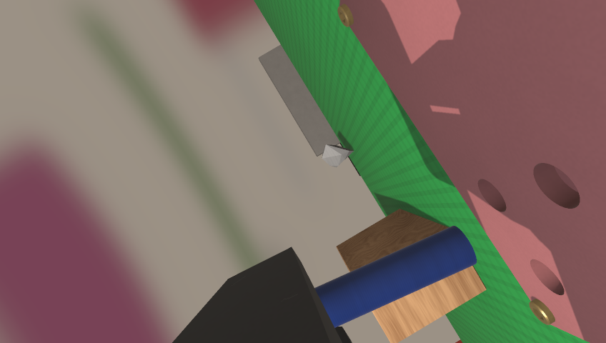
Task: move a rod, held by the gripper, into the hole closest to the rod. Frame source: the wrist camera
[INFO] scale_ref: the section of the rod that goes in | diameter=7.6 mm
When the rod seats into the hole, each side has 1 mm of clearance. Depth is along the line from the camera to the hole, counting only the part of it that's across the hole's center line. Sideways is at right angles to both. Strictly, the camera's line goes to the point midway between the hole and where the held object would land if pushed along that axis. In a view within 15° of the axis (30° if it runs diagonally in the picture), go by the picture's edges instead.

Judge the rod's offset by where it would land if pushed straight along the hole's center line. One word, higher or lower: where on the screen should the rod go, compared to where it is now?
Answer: higher

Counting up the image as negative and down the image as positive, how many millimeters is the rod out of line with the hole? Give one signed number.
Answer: +1 mm

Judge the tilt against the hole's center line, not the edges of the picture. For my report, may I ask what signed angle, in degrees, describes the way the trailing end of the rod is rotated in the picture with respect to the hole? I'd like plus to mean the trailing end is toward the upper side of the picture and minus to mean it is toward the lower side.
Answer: +6°

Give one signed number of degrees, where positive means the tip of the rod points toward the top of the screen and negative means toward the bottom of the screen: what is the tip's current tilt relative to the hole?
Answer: -6

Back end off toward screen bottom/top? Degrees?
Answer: Toward screen top, 6°
